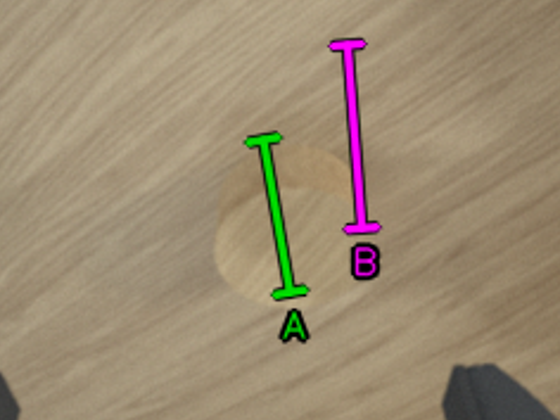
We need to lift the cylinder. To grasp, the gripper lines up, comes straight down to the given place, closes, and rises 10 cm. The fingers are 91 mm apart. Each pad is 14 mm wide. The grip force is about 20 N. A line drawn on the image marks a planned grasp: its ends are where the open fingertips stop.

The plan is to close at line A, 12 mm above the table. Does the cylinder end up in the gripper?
Yes.
